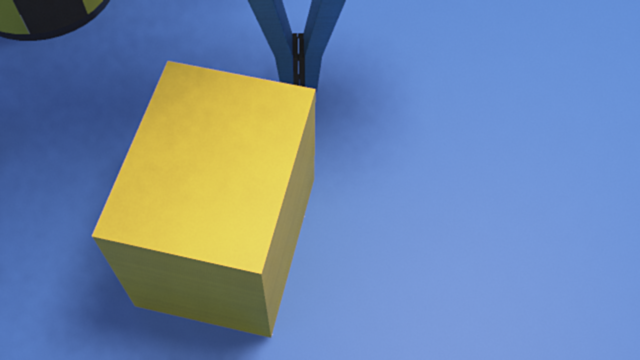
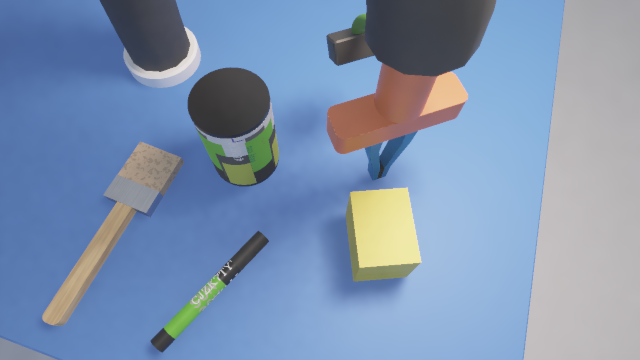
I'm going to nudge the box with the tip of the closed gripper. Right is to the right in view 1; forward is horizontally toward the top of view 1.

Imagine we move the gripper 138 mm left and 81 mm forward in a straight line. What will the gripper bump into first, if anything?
The can
